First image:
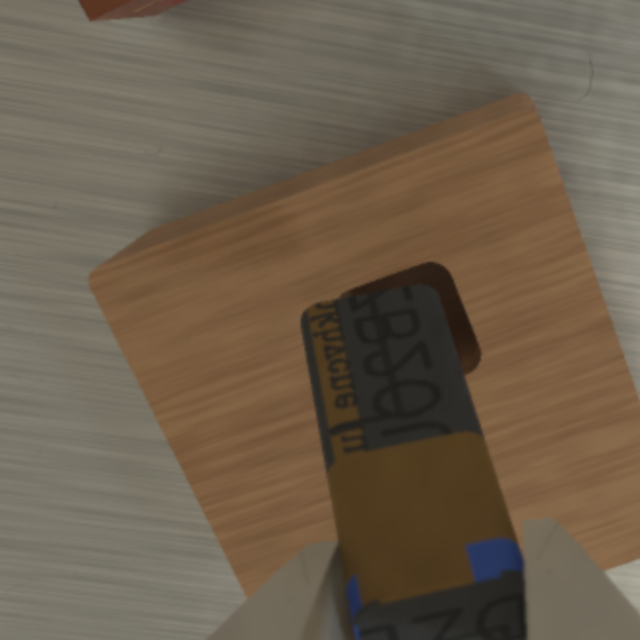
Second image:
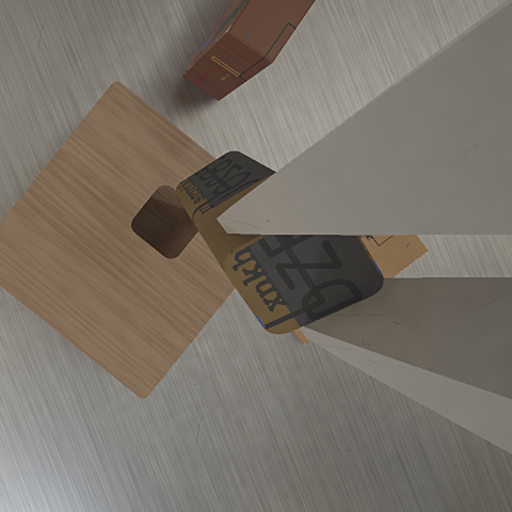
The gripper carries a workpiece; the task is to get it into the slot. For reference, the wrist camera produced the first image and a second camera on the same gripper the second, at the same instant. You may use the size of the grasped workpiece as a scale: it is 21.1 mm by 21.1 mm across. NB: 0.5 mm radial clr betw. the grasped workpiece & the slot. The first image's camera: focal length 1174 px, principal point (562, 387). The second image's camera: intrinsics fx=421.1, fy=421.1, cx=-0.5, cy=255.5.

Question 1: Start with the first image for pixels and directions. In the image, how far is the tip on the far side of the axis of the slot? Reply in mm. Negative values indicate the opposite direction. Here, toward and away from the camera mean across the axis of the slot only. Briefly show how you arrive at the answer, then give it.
The first image: tip at (376, 345), slot at (408, 332)
The second image: tip at (221, 195), slot at (168, 221)
Let g be the gap along the axis, d the offset away from the first image's camera, and s the offset to the right in the first image
s ≈ -4.6 mm
In the first image it looks 3.1 mm out along the axis: 0.28 g + 0.96 d + 0.04 s = 3.1
In the second image it looks 16.3 mm out along the axis: 0.38 g - 0.92 d + 0.05 s = 16.3
Solving: g = 30.4 mm, d = -5.4 mm
So: -5.4

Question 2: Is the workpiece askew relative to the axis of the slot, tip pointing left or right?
left

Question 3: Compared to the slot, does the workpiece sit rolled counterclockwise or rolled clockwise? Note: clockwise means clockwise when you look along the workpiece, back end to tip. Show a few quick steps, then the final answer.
Across its tip, its midline runs from (311, 357) to (440, 333)
Matched to the slot, that would run from (315, 369) to (437, 321)
So it's rolled about 14° clockwise
So: clockwise

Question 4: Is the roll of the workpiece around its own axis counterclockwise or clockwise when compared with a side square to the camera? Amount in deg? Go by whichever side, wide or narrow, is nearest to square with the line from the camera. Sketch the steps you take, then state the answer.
Across its tip, its midline runs from (311, 357) to (440, 333)
Square to the camera, that would run from (311, 360) to (440, 330)
So it's rolled about 3° clockwise
So: clockwise, 3 degrees

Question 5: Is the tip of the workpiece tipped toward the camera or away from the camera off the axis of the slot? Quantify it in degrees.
toward, 19 degrees

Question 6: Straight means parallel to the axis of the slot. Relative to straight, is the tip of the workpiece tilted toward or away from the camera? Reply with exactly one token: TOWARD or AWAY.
TOWARD

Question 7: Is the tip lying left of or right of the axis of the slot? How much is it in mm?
left, 4.6 mm

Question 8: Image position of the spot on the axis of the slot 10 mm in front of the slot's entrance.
(404, 348)

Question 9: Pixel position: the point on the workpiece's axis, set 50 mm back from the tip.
(438, 595)

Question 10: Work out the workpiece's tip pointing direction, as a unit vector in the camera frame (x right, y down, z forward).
[-0.27, -0.65, 0.71]

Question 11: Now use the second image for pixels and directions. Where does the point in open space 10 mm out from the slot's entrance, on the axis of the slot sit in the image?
(179, 219)

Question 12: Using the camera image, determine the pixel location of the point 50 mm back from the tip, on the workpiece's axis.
(286, 259)

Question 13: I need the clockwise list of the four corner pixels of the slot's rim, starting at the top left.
(163, 180), (209, 217), (172, 263), (126, 226)

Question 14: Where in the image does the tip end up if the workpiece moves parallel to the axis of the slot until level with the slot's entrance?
(179, 206)

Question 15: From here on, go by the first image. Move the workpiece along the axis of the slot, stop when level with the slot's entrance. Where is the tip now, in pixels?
(392, 297)
